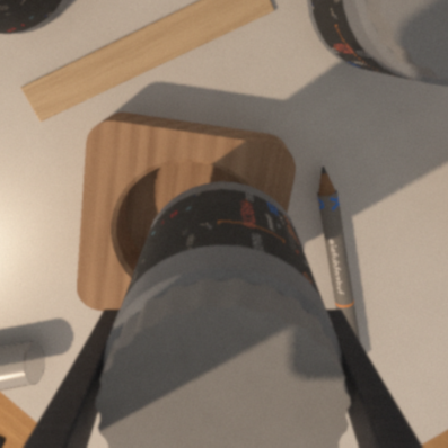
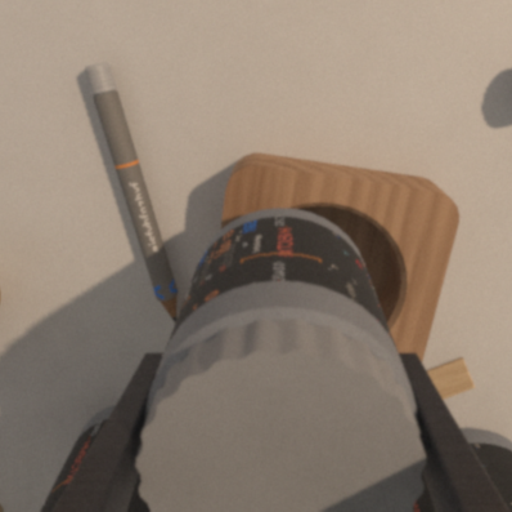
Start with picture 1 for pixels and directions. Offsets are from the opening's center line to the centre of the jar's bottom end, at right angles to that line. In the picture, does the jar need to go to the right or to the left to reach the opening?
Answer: It needs to go to the left.

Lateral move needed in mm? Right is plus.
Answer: -14.9 mm

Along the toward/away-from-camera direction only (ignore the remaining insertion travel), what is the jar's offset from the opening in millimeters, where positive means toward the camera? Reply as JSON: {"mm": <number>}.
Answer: {"mm": -2.8}

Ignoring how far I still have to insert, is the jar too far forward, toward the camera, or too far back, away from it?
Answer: It's too far back.

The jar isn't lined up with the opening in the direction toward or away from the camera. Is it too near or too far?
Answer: Too far
